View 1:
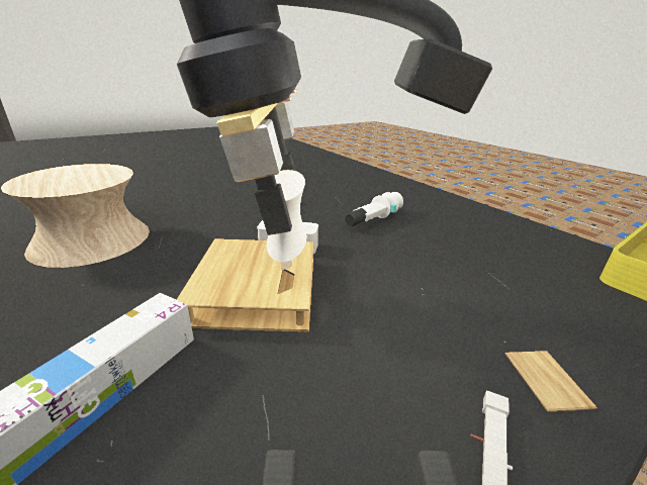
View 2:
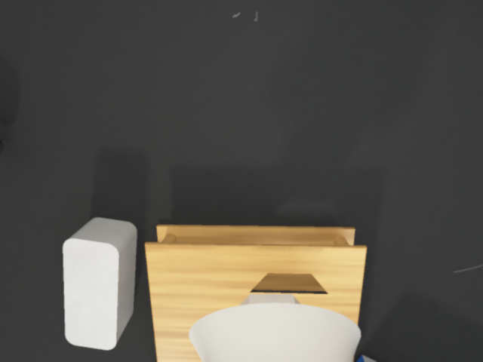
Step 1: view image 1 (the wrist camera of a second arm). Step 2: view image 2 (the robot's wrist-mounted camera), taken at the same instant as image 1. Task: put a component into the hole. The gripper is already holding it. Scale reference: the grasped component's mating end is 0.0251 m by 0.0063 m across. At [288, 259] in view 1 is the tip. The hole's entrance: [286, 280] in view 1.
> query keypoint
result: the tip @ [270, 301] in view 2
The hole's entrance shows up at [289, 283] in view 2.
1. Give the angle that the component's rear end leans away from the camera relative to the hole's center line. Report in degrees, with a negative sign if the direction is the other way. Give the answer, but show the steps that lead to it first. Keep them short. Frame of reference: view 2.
Tip at [270, 301]
20 mm back along its center line: [275, 348]
If it were straight, that would be at [273, 346]
The difference has a component of 2.2 px farther from the camera
At about 2.81 px/mm, that's 2.2 / 2.81 = 0.8 mm
Its rear end leans asin(0.8 / 20) = 2° that way, so its tip points closer to the camera
Final answer: 2
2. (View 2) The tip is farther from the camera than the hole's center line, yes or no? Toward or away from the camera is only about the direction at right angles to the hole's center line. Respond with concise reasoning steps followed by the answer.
View 2: tip at [270, 301], hole at [289, 283]
View 1: tip at [288, 259], hole at [286, 280]
Let g be the gap along the axis, d the offset away from view 2's camera, and s the offset to the right in view 2
s ≈ -7.2 mm
In view 2 it looks 5.0 mm out along the axis: 0.57 g + 0.82 d + 0.04 s = 5.0
In view 1 it looks 13.2 mm out along the axis: 0.82 g - 0.01 d - 0.57 s = 13.2
Solving: g = 11.1 mm, d = -1.3 mm
Final answer: no
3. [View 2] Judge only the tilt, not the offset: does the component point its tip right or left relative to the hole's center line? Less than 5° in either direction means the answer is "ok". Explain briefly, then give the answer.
Tip at [270, 301]
20 mm back along its center line: [275, 348]
If it were straight, that would be at [273, 346]
The difference has a component of 2.0 px right
At about 3.48 px/mm, that's 2.0 / 3.48 = 0.6 mm
Its rear end leans asin(0.6 / 20) = 2° that way, so its tip points left
Final answer: ok
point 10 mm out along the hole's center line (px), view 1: [286, 267]
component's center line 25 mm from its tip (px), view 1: [286, 225]
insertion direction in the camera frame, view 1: [-0.03, 0.89, 0.46]
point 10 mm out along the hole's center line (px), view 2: [291, 300]
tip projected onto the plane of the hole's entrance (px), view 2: [269, 282]
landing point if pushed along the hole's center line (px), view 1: [288, 274]
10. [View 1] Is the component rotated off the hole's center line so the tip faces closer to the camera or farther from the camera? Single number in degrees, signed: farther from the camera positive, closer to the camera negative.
2
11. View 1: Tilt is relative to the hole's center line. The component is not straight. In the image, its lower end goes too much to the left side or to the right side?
right
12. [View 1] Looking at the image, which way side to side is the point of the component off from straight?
Right
